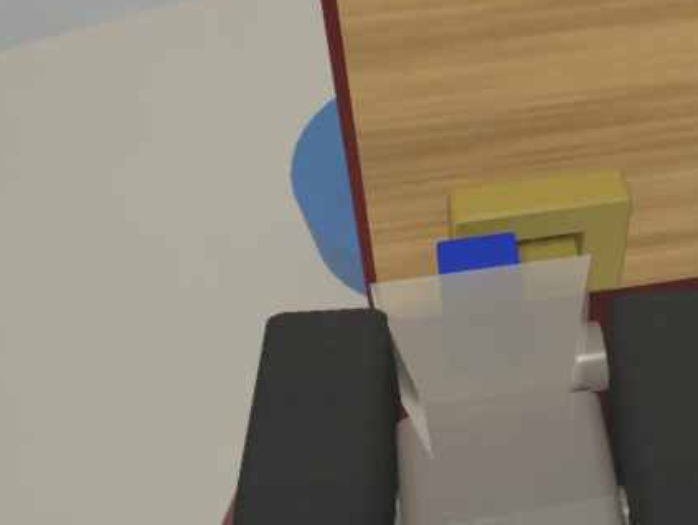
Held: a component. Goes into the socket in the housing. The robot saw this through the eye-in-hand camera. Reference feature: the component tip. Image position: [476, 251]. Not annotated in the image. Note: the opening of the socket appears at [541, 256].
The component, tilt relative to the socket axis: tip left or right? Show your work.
Tip at [476, 251]
20 mm back along its center line: [505, 468]
If it were straight, that would be at [513, 466]
The difference has a component of 8.5 px left
At about 13.12 px/mm, that's 8.5 / 13.12 = 0.6 mm
Its rear end leans asin(0.6 / 20) = 2° that way, so its tip points right
So: right
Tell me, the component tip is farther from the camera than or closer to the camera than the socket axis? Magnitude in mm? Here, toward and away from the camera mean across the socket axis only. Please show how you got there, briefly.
Tip at [476, 251], socket at [541, 256]
Gap along the axis ≈ 2.0 mm
Pushed straight in, it lands at [473, 234]
Its miss has a component of 36.3 px closer to the camera
Scale that way ≈ 6.2 px/mm
Offset = 36.3 / 6.2 = 5.9 mm
So: closer, 5.9 mm
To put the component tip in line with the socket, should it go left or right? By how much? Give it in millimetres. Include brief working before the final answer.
Tip at [476, 251], socket at [541, 256]
Gap along the axis ≈ 2.0 mm
Pushed straight in, it lands at [473, 234]
Its miss has a component of 62.5 px left
Scale that way ≈ 10.53 px/mm
Offset = 62.5 / 10.53 = 5.9 mm
So: right, 5.9 mm
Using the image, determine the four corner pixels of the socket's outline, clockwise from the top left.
[500, 244], [584, 233], [581, 268], [500, 279]
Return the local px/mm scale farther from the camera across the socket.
5.9
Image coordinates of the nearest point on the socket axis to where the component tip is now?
[545, 273]
